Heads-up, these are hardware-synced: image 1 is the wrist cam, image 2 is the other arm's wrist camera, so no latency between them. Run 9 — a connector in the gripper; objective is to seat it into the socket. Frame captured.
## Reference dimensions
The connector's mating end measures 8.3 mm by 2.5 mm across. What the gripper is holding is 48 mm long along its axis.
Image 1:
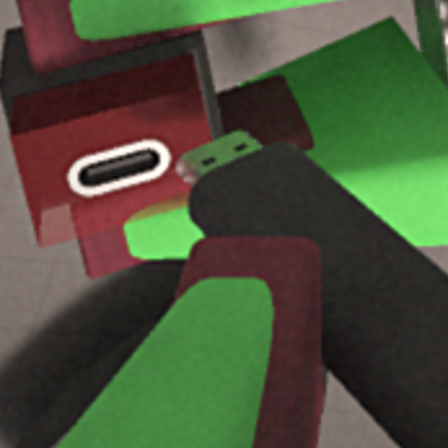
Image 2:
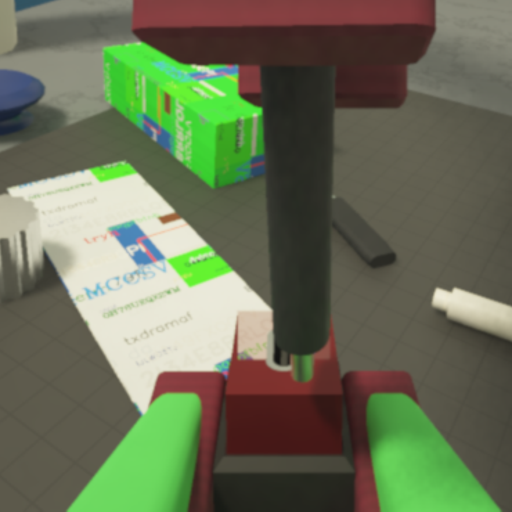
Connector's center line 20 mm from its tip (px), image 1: [310, 245]
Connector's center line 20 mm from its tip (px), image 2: [301, 220]
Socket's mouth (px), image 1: [119, 167]
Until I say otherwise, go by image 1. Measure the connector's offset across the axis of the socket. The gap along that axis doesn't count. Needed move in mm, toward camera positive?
-3 mm
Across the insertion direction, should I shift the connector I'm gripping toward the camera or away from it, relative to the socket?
I should shift it away from the camera.
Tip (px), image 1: [211, 151]
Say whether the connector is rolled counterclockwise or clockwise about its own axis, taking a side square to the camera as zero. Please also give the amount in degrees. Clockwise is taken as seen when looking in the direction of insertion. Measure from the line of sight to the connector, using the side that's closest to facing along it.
32° clockwise
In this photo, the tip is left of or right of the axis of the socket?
Right
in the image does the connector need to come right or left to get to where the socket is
left
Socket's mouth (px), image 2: [284, 347]
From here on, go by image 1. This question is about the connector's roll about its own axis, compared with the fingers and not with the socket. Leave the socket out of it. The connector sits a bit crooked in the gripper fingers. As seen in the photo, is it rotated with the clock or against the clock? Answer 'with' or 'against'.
against
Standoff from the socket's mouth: 5 mm
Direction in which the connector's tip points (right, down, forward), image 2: [0.02, 0.86, 0.51]
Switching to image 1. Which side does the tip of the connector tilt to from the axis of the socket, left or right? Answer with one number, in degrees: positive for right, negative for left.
-21
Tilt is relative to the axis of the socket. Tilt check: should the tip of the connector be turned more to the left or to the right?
right
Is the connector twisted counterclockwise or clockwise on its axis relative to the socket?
Clockwise
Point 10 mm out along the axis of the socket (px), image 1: [122, 223]
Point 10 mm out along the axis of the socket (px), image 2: [284, 277]
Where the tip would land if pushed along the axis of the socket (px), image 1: [206, 124]
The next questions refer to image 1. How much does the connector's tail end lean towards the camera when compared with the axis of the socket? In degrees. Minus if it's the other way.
+1
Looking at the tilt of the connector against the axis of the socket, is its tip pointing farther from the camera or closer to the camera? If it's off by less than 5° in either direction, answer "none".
none
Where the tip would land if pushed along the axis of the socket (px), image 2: [303, 394]
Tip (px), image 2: [303, 351]
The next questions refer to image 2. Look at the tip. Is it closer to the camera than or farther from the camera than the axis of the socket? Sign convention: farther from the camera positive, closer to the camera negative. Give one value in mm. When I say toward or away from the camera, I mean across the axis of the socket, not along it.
-10
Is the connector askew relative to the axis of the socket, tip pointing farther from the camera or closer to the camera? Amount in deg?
21° farther
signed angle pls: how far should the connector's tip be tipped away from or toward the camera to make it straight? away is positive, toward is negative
-21°
